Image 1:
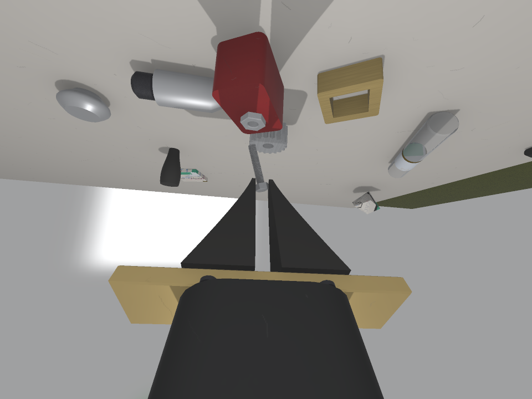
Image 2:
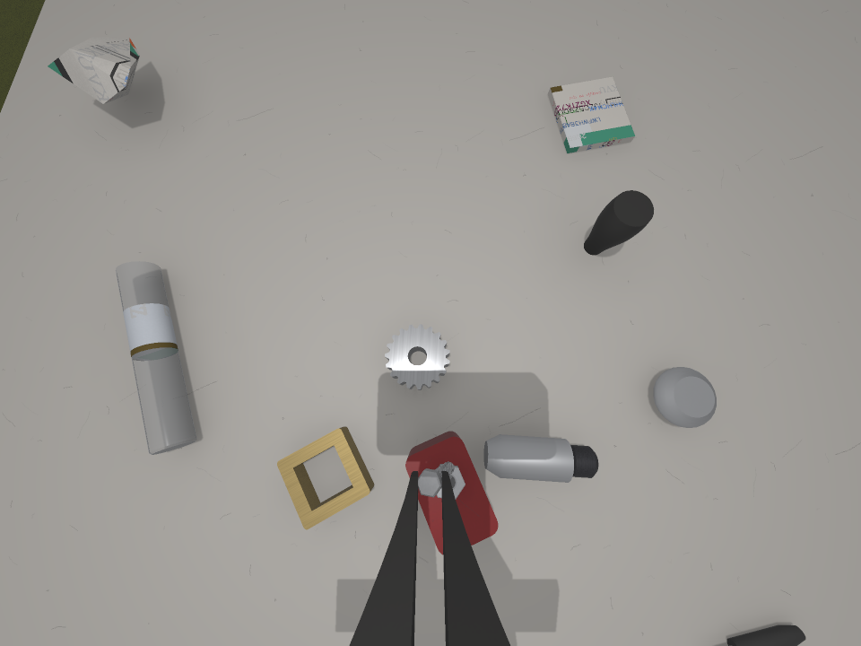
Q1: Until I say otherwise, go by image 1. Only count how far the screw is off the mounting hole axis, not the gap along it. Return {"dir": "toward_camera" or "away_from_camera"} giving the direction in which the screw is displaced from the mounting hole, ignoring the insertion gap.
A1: {"dir": "away_from_camera"}

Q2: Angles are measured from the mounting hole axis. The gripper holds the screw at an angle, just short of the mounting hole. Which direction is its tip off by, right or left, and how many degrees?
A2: Left, 16.2 degrees

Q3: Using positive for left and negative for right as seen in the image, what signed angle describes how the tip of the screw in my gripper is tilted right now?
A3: 16.2°

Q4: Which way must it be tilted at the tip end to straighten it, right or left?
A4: right
